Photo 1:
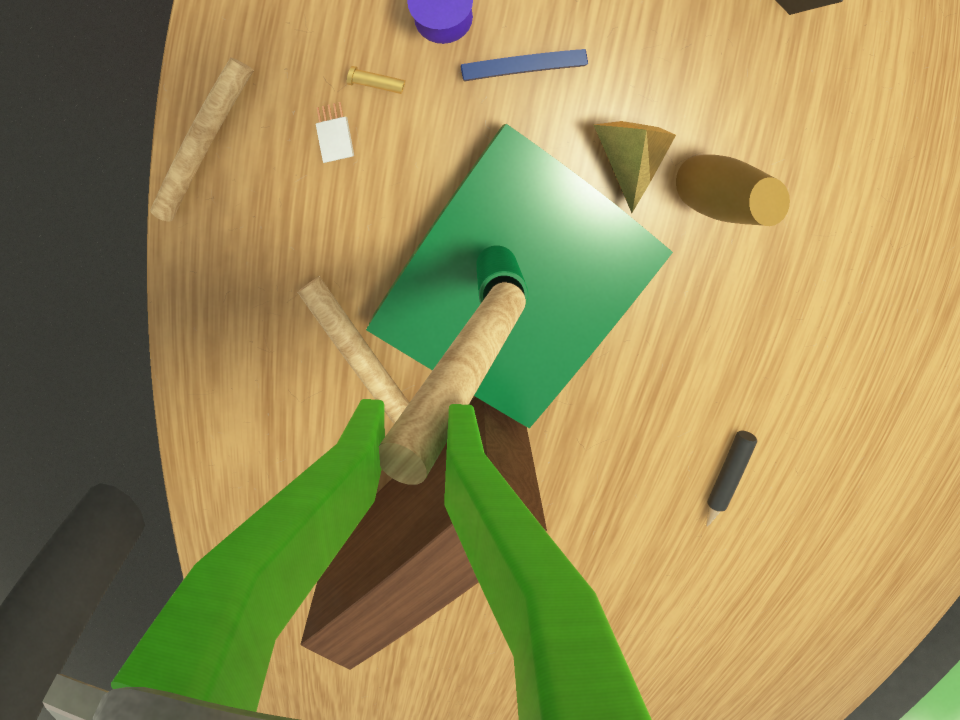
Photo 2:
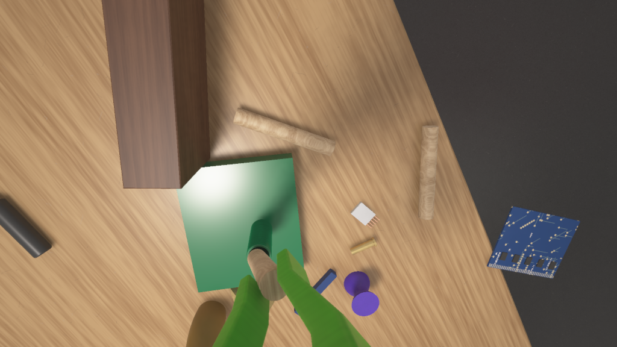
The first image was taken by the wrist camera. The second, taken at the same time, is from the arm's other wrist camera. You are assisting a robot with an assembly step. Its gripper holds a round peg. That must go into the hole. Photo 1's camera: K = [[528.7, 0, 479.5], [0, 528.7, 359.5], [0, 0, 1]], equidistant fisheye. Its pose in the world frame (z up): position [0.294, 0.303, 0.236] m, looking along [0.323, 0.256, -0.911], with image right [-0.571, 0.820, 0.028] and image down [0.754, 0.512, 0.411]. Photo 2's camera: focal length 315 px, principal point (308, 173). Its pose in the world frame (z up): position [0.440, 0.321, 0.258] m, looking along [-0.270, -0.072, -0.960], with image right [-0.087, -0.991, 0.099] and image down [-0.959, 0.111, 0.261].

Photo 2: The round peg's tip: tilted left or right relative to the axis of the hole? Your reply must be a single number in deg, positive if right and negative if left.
-6
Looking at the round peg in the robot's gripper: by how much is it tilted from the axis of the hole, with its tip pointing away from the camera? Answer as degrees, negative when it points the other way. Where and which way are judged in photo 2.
23
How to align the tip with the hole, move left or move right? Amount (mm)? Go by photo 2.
right, 1.2 mm
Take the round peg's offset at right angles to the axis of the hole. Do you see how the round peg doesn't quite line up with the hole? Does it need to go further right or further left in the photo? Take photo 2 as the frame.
It needs to go further right.
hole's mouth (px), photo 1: (503, 295)
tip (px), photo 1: (507, 299)
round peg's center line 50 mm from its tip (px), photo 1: (452, 384)
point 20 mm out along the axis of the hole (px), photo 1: (508, 314)
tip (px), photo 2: (256, 258)
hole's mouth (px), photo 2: (258, 256)
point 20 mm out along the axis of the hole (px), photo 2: (257, 272)
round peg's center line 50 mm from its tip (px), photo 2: (266, 272)
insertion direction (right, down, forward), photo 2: [-0.10, -0.26, 0.96]
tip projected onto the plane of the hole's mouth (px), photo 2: (257, 256)
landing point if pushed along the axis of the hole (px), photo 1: (506, 297)
